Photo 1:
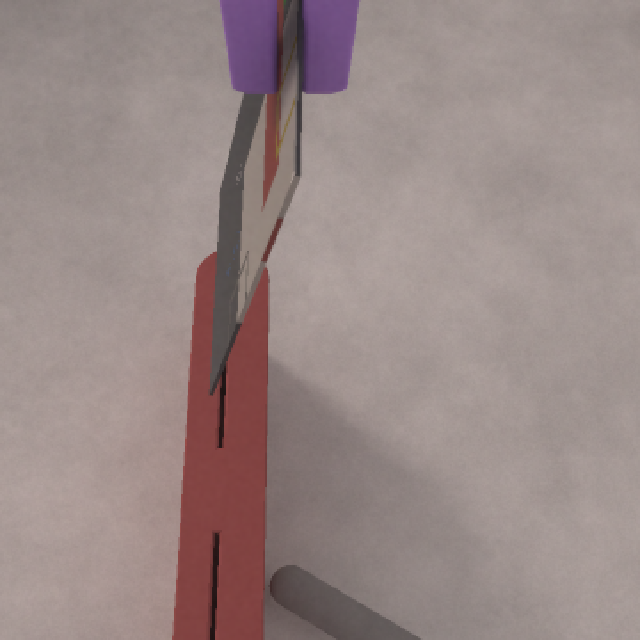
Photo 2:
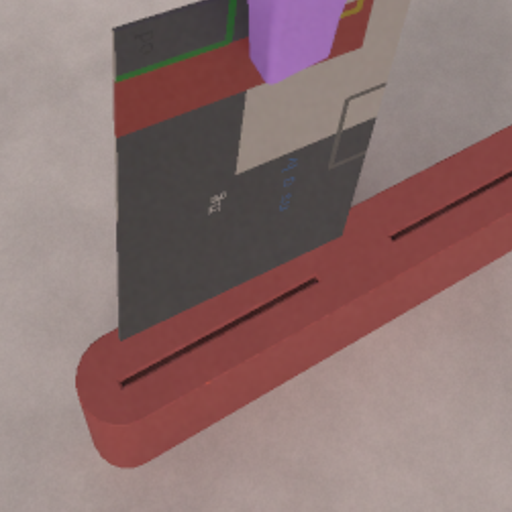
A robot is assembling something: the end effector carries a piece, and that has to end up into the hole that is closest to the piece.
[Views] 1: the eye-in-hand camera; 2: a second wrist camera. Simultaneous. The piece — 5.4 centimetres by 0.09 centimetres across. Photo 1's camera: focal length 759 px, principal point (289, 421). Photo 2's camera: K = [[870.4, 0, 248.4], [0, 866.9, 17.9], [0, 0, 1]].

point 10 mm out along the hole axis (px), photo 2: (226, 315)
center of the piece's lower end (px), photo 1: (216, 289)
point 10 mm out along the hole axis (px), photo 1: (224, 339)
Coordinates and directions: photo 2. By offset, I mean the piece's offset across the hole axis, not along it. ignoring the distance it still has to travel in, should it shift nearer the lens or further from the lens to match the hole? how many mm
further from the lens, 1.0 mm
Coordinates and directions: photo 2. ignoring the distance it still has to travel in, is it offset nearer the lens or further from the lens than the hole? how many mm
nearer the lens, 1.0 mm
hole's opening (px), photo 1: (224, 357)
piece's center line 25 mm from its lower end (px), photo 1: (232, 235)
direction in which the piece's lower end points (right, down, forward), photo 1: [-0.22, 0.29, 0.93]
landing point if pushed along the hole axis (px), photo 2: (227, 333)
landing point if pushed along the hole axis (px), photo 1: (219, 357)
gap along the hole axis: 34.9 mm
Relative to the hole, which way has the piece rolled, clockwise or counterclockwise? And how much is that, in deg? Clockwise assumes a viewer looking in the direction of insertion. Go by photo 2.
0.0°
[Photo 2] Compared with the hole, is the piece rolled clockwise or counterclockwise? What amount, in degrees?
0.0°
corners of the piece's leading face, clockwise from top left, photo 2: (125, 335), (334, 235), (337, 238), (127, 338)
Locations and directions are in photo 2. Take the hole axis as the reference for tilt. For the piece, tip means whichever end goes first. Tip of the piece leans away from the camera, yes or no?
No
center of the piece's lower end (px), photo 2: (237, 284)
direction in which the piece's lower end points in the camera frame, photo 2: [-0.09, 0.73, 0.68]
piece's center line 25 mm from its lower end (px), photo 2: (247, 216)
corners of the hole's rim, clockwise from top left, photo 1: (225, 278), (230, 278), (223, 443), (218, 443)
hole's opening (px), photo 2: (223, 328)
